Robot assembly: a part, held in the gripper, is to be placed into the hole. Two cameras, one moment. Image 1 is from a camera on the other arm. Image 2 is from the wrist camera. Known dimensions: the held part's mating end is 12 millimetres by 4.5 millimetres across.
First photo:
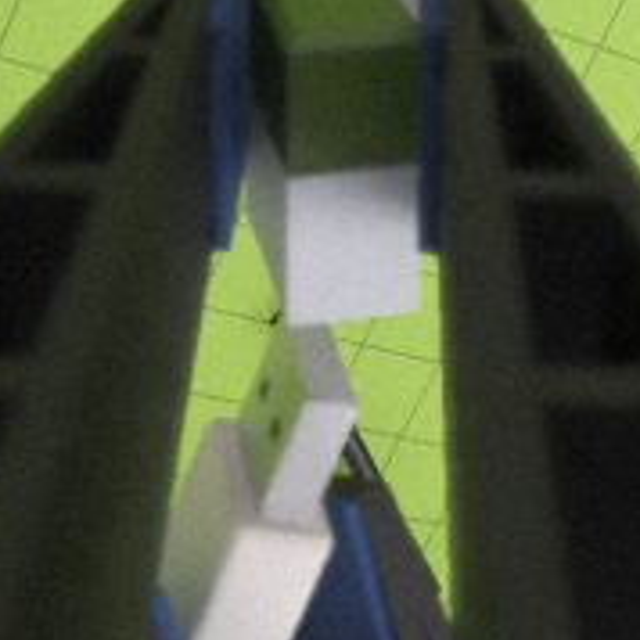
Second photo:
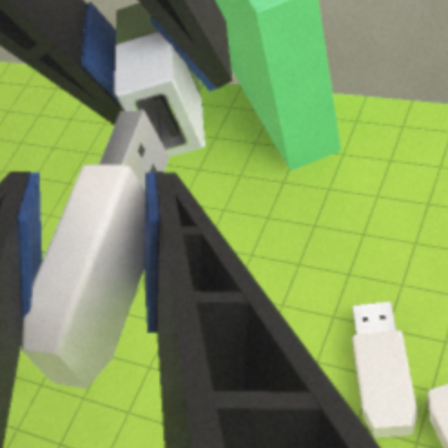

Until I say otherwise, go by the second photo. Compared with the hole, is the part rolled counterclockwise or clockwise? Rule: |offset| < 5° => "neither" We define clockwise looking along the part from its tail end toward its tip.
neither
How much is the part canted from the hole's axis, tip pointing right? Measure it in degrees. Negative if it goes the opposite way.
18
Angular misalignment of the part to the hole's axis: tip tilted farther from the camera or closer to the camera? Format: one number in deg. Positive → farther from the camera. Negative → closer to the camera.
-8
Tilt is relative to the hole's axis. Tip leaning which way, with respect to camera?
Toward the camera.
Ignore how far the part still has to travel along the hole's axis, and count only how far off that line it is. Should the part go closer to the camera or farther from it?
Farther
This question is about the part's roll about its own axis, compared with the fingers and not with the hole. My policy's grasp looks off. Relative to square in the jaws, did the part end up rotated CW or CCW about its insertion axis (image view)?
CCW
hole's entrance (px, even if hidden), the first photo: (327, 260)
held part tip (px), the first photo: (319, 356)
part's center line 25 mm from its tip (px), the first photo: (218, 598)
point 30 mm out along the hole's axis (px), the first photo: (323, 553)
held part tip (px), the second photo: (145, 133)
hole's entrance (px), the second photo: (161, 122)
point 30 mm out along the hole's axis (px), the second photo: (167, 262)
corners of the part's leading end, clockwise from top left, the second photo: (119, 110), (144, 109), (170, 156), (146, 156)
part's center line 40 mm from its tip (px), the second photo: (63, 348)
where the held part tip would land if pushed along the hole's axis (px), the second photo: (145, 108)
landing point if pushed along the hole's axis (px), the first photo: (320, 291)
